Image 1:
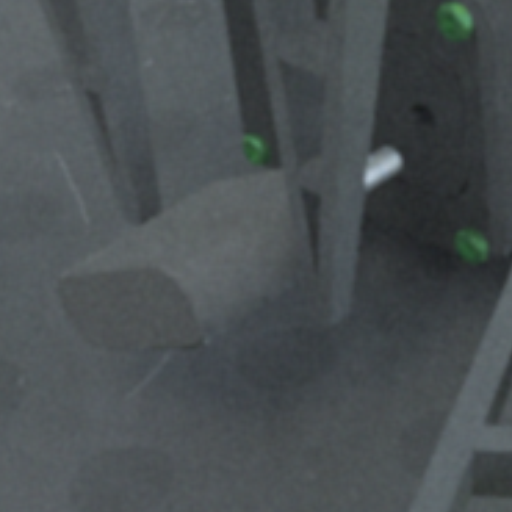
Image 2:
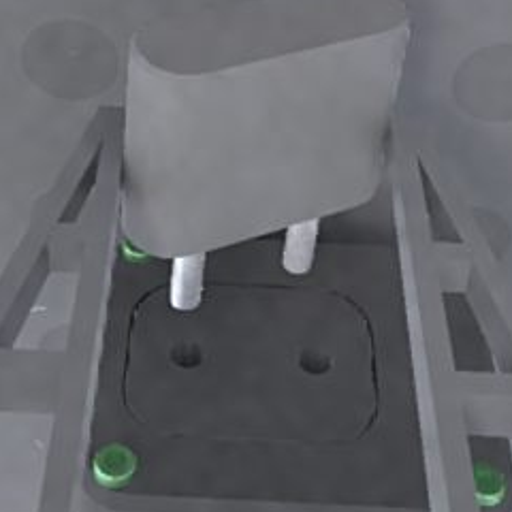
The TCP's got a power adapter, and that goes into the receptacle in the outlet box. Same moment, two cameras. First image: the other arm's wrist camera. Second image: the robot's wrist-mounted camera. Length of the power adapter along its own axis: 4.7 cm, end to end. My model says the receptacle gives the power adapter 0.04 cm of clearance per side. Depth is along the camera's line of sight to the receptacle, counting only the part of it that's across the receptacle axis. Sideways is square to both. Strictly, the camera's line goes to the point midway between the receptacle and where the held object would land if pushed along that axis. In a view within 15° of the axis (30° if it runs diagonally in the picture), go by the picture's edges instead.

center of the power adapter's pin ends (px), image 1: (358, 163)

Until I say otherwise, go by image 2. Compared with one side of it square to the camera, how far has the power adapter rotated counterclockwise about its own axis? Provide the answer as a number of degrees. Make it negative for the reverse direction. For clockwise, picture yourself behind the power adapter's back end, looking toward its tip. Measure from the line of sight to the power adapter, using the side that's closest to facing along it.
33
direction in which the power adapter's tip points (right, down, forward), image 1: [0.65, -0.44, 0.62]

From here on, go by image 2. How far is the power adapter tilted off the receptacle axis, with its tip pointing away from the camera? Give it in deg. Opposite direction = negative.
0
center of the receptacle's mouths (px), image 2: (251, 357)

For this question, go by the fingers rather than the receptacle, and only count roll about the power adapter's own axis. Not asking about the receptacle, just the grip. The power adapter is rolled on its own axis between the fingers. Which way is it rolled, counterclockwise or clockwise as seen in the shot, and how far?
Counterclockwise, 28°

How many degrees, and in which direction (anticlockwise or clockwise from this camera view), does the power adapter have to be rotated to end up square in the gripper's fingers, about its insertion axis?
28°, clockwise
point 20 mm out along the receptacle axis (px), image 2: (259, 261)
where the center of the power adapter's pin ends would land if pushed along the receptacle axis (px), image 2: (239, 319)
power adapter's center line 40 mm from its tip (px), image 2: (270, 69)

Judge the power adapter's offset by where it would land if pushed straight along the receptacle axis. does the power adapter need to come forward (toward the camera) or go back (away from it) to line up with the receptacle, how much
forward, 7.2 mm

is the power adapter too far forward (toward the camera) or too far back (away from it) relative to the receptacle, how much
too far back, 7.2 mm
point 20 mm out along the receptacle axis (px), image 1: (291, 156)
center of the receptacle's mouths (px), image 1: (379, 99)

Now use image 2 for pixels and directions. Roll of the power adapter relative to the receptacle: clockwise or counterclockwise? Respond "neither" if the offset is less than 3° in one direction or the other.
counterclockwise

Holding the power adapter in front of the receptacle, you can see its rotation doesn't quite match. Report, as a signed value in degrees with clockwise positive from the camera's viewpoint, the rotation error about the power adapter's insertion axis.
-28 degrees
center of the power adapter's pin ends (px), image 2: (241, 282)

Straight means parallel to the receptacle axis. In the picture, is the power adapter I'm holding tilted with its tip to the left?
Yes

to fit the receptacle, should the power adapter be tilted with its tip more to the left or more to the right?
right
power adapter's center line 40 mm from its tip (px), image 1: (163, 286)
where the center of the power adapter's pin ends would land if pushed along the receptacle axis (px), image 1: (391, 141)
